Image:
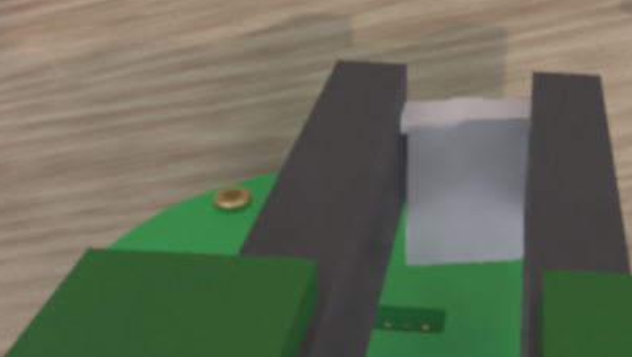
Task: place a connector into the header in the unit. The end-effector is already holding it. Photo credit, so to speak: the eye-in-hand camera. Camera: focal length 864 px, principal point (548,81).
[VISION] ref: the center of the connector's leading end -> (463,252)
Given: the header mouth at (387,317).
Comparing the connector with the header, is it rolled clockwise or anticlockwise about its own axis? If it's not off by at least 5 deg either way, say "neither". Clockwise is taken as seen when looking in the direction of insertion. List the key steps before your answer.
Across its leading end, its midline runs from (406,256) to (519,249)
Matched to the header, that would run from (406,249) to (520,256)
So it's rolled about 11° anticlockwise
Final answer: Anticlockwise

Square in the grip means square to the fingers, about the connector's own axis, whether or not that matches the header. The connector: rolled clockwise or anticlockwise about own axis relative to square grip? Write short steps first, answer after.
Across its leading end, its midline runs from (406,256) to (519,249)
Square in the fingers, that would run from (406,250) to (520,255)
So it's rolled about 10° anticlockwise
Final answer: Anticlockwise

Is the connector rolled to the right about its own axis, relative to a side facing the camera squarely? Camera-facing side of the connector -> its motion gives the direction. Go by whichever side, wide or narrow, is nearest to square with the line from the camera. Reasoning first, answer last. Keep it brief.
Across its leading end, its midline runs from (406,256) to (519,249)
Square to the camera, that would run from (406,252) to (520,253)
So it's rolled about 6° to the right
Final answer: Yes

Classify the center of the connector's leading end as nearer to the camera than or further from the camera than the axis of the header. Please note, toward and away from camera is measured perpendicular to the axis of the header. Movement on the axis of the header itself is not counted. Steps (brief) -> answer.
Leading end at (463,252), header at (387,317)
Gap along the axis ≈ 10.4 mm
Pushed straight in, it lands at (462,304)
Its miss has a component of 10.8 px further from the camera
Scale that way ≈ 4.16 px/mm
Offset = 10.8 / 4.16 = 2.6 mm
Final answer: Further
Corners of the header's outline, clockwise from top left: (334,301), (447,309), (443,334), (325,326)
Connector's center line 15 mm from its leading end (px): (466,171)
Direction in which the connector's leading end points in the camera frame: [-0.07, 0.90, 0.43]
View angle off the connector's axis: 53 deg
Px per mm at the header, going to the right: 6.4
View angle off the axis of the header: 49 deg
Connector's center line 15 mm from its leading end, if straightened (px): (466,171)
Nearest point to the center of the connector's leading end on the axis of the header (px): (387,264)
